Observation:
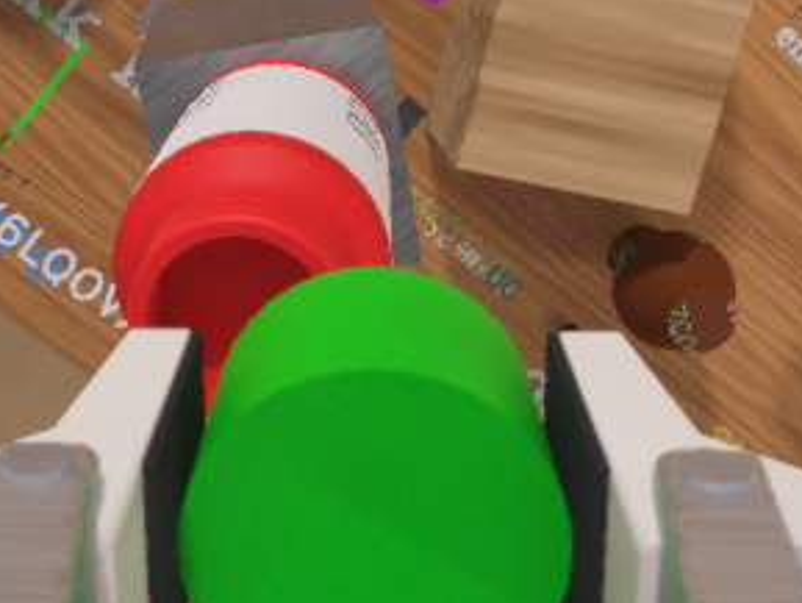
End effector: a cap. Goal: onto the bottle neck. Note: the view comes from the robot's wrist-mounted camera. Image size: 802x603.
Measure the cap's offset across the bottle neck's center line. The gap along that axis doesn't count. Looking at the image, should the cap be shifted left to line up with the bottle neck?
Yes
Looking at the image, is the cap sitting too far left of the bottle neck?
No
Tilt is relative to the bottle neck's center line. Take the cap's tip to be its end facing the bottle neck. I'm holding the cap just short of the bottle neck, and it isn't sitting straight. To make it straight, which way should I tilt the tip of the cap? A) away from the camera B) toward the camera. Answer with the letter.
B
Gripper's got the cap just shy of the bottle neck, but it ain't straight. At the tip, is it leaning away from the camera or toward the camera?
Away
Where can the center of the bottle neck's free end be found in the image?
(237, 323)
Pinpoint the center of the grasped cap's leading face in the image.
(373, 416)
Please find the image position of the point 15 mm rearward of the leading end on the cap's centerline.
(373, 500)
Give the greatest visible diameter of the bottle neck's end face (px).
216
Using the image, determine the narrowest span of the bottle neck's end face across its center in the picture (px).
197
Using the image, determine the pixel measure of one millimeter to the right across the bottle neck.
9.2
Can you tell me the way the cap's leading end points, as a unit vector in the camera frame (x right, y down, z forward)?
[0.03, -0.23, 0.97]
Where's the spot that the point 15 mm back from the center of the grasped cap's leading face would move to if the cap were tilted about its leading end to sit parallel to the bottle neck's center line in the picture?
(373, 506)
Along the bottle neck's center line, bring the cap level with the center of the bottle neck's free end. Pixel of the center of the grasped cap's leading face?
(373, 333)
